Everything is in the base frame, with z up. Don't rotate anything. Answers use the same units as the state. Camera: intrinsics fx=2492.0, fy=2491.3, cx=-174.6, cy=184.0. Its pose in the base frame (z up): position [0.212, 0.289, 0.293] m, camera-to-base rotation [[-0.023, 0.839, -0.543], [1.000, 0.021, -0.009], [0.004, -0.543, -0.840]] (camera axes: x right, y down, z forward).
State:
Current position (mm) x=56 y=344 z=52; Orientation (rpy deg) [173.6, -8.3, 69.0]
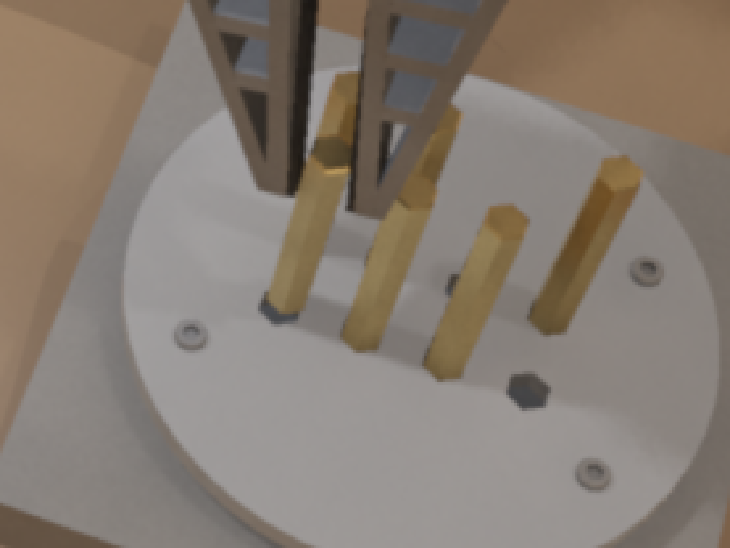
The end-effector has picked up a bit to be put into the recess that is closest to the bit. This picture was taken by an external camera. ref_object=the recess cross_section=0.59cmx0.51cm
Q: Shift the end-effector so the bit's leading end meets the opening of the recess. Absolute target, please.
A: x=56 y=343 z=49
